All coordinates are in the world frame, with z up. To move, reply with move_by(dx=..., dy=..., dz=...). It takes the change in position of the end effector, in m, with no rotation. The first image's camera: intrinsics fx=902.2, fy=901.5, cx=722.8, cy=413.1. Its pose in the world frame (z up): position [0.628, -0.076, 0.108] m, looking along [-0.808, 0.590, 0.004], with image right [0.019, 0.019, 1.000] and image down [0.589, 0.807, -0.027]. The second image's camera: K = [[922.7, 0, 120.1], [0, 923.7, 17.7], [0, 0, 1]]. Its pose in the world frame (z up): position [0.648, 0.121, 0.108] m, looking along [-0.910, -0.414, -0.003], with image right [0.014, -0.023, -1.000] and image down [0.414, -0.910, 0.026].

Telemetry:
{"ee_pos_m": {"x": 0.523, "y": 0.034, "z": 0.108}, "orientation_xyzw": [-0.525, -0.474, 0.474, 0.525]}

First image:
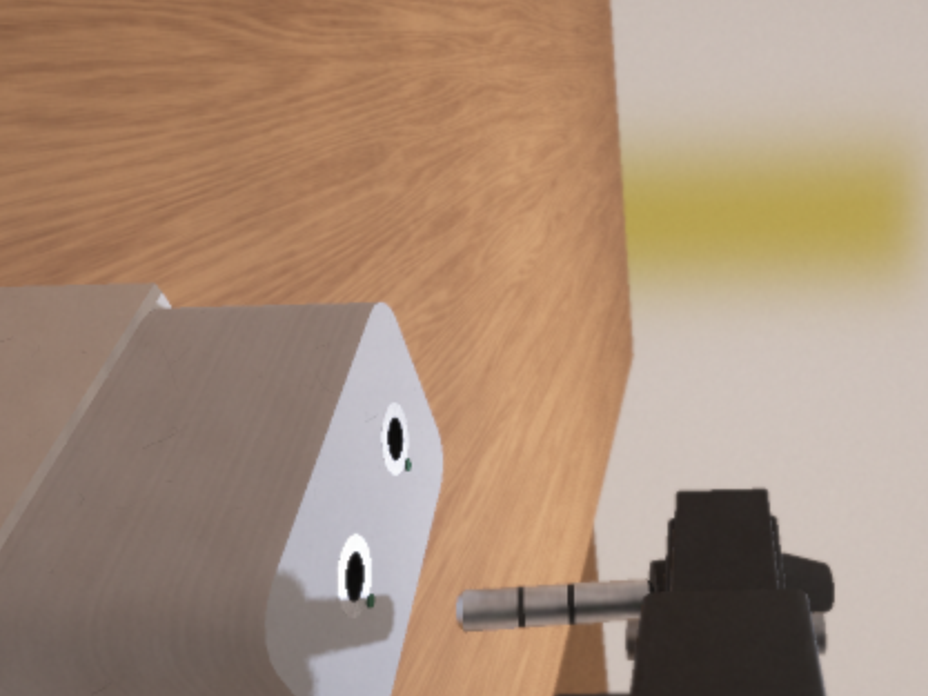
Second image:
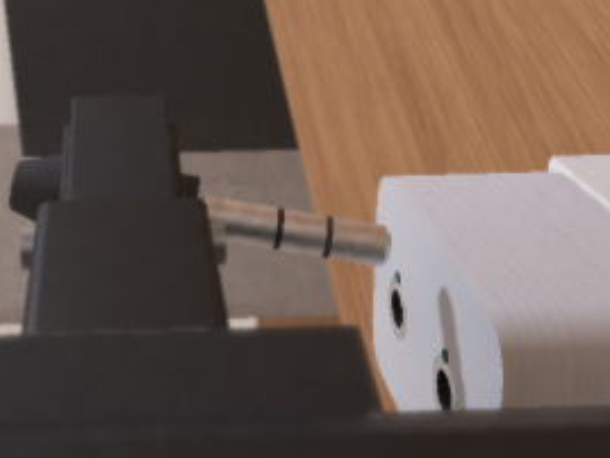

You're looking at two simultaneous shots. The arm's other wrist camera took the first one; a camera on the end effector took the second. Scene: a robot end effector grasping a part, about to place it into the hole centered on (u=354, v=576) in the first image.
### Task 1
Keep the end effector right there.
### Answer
move_by(dx=0.000, dy=0.000, dz=0.000)

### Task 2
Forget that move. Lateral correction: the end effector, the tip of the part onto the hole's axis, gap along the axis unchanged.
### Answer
move_by(dx=0.011, dy=-0.019, dz=0.000)
